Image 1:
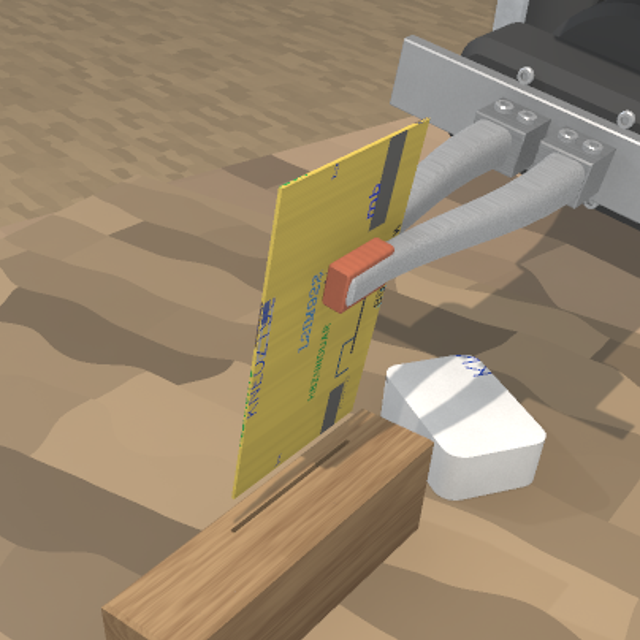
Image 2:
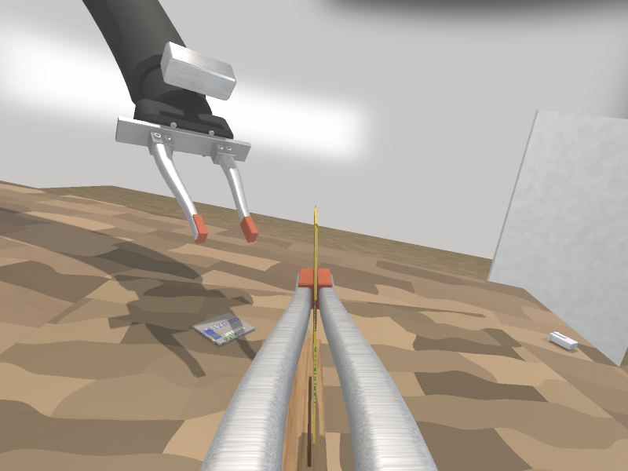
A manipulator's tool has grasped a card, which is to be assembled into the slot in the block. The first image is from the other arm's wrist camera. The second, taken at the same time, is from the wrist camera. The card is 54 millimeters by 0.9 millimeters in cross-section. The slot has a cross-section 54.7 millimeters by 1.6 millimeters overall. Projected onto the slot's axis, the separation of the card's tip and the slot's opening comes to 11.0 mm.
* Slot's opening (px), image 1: [293, 483]
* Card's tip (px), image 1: [295, 452]
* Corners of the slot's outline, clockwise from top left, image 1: [231, 529], [344, 440], [349, 442], [236, 531]
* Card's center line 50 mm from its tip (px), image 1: [328, 298]
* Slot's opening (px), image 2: [309, 413]
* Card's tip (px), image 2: [313, 394]
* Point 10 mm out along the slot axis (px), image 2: [312, 395]
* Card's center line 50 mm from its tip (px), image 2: [314, 295]
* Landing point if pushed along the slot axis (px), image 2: [310, 413]
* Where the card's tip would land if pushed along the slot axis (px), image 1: [293, 482]
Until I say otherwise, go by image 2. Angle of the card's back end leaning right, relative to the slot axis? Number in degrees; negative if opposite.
-8
